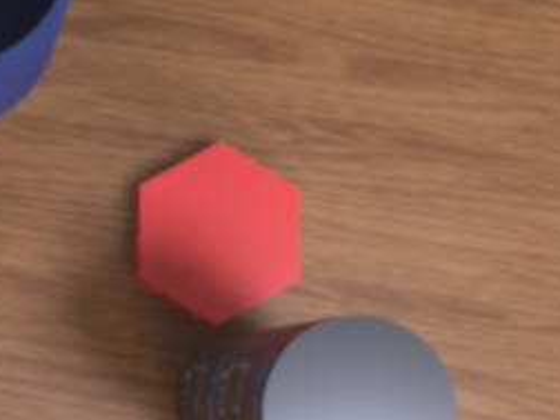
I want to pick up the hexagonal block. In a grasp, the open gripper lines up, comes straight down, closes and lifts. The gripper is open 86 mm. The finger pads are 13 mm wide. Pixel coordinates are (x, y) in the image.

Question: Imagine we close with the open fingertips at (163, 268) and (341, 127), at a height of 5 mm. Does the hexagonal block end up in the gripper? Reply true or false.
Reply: false
